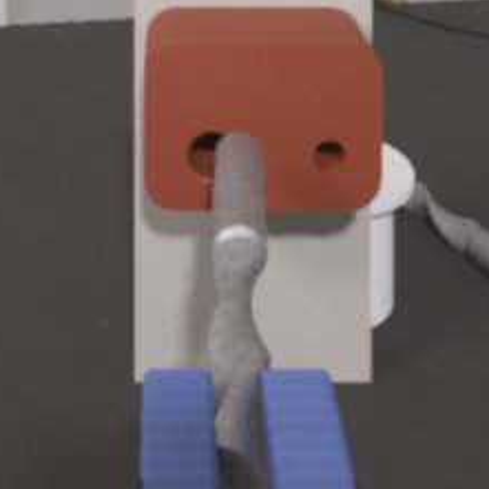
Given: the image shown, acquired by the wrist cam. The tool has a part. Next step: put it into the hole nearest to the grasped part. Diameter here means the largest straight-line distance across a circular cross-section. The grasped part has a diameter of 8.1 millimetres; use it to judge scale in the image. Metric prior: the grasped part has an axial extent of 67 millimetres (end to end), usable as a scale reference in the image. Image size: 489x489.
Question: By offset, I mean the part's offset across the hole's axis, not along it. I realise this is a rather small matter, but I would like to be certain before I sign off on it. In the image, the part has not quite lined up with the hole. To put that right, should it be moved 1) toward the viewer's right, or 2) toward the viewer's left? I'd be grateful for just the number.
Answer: 2

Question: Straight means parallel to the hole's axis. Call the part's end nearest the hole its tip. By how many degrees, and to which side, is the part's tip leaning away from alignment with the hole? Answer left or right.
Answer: 4 degrees, right

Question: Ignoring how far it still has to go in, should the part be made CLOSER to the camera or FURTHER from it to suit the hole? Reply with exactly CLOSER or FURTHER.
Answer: FURTHER

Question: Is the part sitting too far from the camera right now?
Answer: No

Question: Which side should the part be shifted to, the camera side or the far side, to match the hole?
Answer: The far side, 3.6 mm.
